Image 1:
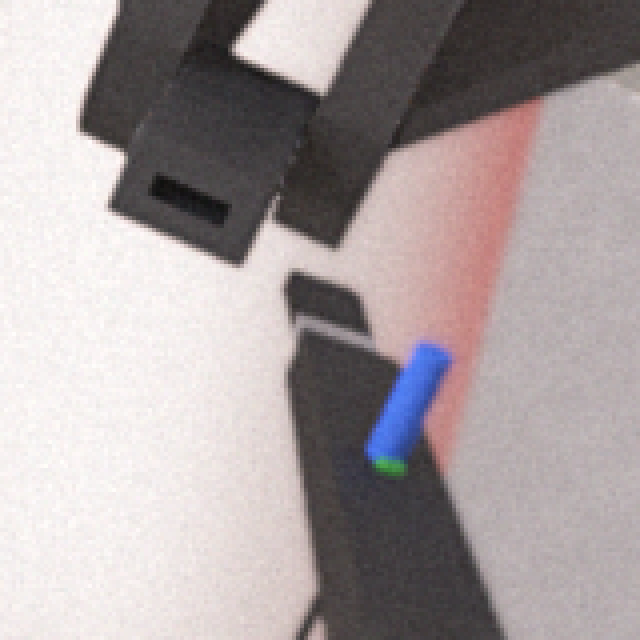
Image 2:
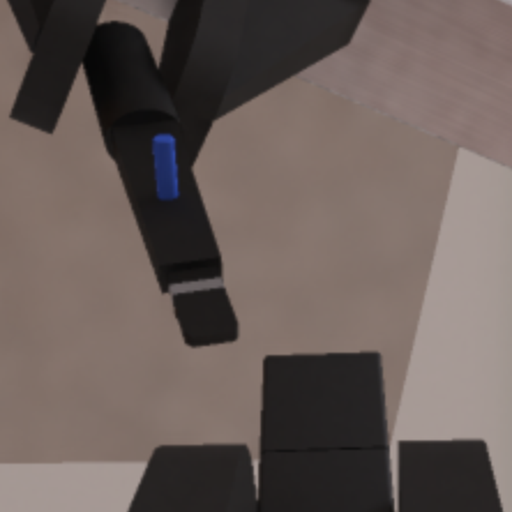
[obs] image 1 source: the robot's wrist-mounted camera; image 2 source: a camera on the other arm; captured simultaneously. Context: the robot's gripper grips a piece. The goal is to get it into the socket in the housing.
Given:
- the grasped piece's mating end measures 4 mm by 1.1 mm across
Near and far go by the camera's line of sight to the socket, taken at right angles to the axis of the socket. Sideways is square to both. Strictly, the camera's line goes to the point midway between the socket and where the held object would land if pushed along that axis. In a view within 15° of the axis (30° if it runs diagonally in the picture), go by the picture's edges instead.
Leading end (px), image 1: (319, 284)
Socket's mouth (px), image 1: (189, 201)
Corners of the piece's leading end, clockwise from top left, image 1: (294, 267), (350, 286), (344, 301), (287, 281)
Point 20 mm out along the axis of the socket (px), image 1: (120, 316)
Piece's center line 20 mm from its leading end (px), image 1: (367, 464)
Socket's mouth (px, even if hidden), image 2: (323, 381)
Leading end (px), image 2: (213, 339)
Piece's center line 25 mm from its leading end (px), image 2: (164, 194)
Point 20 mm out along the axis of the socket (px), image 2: (320, 241)
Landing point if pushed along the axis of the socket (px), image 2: (209, 380)
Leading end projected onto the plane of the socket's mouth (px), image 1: (329, 255)
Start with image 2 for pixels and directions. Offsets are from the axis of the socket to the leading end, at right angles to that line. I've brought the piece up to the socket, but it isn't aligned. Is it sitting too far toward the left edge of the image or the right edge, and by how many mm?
The left edge, 8 mm
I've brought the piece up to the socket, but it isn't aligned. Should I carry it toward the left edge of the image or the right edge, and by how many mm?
The right edge, 8 mm
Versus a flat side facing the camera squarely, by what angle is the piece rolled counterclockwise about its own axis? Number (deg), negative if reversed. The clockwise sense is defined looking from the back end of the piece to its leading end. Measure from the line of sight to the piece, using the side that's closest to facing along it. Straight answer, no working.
12
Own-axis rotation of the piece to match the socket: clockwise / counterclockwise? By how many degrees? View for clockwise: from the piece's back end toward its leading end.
0°
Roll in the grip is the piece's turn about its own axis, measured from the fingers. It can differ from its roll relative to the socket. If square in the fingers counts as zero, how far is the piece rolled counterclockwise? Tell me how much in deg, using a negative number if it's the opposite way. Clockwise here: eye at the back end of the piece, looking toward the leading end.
-27
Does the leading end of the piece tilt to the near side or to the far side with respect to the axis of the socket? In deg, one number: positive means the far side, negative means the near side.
-2
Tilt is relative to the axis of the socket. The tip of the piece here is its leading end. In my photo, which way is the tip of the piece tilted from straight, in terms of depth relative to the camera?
Toward the camera
